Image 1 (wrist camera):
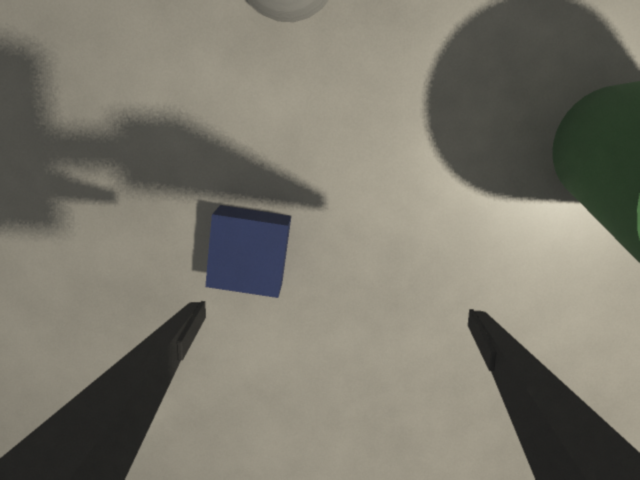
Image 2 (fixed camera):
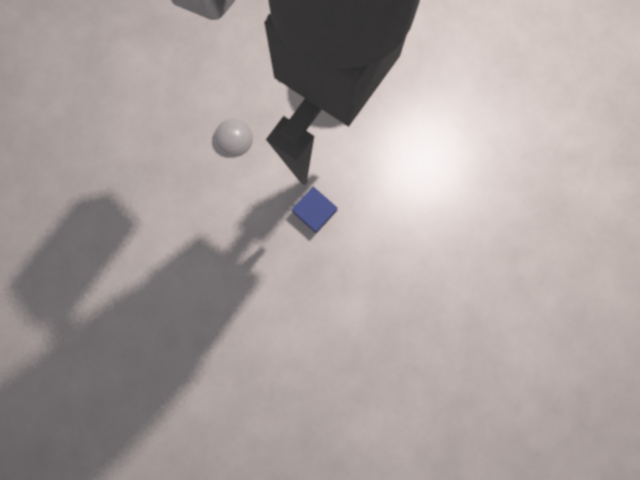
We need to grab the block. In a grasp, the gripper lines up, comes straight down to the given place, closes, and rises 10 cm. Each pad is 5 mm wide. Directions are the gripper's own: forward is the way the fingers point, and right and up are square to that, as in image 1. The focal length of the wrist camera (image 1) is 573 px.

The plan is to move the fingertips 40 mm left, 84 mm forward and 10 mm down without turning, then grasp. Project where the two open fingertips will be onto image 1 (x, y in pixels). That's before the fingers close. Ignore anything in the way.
(158, 248) and (332, 253)

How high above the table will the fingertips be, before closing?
8 mm

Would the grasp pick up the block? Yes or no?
Yes
